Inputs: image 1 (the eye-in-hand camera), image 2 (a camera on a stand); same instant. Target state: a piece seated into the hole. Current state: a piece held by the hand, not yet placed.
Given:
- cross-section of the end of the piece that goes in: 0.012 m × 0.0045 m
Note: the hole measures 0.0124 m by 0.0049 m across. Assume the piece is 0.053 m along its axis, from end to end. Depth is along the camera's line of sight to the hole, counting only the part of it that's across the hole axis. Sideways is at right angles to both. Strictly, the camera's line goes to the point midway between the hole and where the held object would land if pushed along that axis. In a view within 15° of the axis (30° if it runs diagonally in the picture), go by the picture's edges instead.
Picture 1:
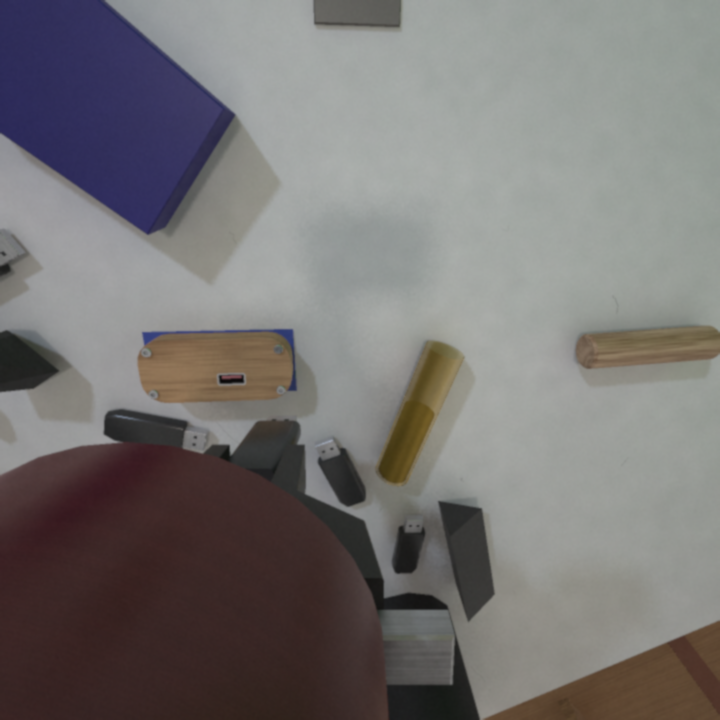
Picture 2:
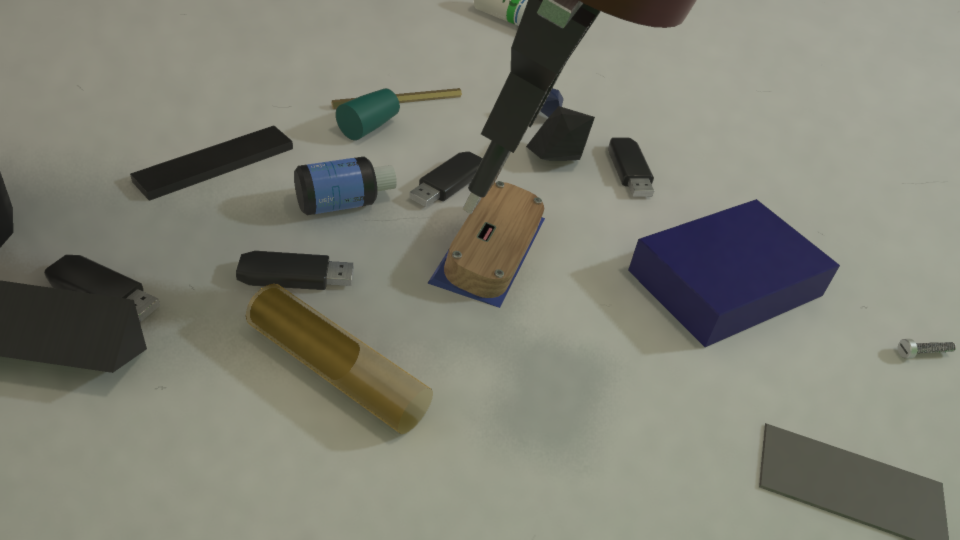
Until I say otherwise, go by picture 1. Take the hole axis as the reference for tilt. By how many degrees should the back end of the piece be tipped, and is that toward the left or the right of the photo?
8°, toward the right.
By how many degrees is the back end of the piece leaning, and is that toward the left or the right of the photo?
8°, toward the left.
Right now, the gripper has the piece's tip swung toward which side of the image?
Right
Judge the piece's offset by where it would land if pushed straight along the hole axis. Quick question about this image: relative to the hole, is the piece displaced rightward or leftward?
It's displaced rightward.
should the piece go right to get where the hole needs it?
no
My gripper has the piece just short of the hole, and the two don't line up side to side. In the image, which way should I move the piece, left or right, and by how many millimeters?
Left, 29 mm
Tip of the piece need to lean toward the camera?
Yes
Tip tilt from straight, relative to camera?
5° away from the camera.
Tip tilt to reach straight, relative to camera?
5° toward the camera.
